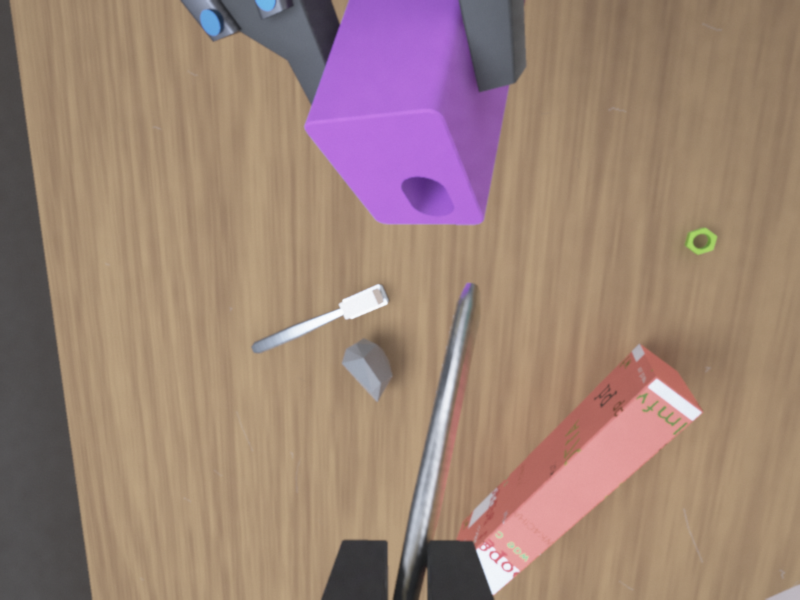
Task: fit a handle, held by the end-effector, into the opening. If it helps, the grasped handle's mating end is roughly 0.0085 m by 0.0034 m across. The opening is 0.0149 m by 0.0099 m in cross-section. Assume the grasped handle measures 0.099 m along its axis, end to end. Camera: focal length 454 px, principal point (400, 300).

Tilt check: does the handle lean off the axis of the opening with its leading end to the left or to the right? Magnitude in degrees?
1° right
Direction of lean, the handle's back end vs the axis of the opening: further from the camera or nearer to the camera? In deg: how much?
1° further
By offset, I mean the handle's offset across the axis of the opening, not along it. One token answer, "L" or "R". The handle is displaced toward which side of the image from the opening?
R
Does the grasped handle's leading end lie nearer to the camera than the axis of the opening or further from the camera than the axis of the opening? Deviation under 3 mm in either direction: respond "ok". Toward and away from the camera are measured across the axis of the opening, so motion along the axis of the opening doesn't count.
nearer
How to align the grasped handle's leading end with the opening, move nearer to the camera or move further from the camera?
further
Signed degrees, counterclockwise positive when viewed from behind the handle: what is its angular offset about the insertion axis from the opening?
-4
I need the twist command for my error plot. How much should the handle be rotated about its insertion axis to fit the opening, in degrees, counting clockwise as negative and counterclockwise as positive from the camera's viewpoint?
4°
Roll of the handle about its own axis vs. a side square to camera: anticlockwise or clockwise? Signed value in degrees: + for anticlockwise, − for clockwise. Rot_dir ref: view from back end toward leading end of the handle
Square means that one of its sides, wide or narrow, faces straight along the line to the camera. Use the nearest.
+13
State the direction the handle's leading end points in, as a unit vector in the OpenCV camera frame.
[0.25, -0.93, 0.29]
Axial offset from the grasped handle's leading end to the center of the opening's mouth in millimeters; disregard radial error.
21.8 mm
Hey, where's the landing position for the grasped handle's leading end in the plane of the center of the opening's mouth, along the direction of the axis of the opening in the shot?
(493, 183)
